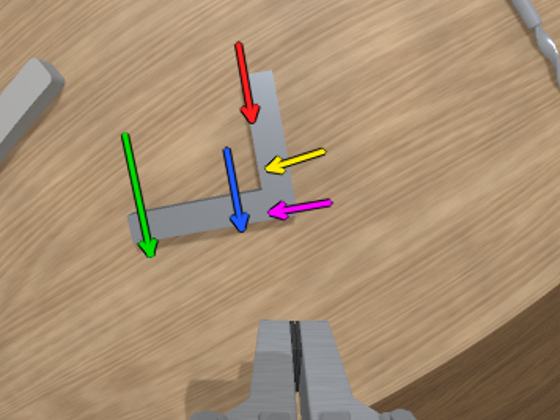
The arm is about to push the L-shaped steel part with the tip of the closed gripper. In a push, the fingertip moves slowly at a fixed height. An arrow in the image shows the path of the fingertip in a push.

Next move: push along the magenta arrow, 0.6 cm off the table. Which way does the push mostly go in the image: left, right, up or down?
left

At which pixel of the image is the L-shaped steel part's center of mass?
[233, 180]

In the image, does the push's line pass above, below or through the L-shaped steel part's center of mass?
Below it

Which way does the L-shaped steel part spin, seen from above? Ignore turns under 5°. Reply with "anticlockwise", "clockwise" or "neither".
clockwise
